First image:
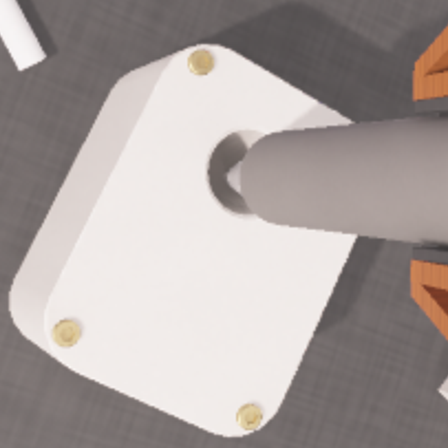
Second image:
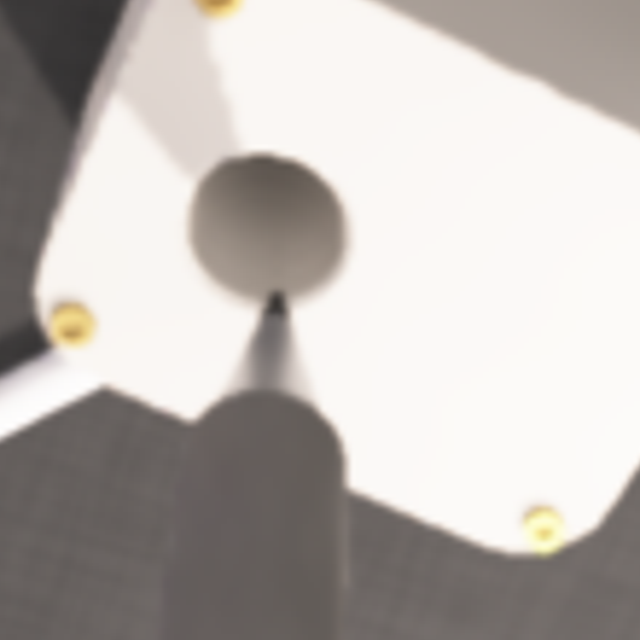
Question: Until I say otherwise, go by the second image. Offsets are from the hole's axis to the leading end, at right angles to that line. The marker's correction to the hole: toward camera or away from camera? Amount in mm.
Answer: Toward camera, 5.5 mm.
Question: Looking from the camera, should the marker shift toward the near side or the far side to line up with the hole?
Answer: Near side
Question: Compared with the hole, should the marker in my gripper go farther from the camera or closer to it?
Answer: It should go closer to the camera.
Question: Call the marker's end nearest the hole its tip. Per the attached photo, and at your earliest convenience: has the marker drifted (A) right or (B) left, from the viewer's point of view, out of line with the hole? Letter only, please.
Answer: A
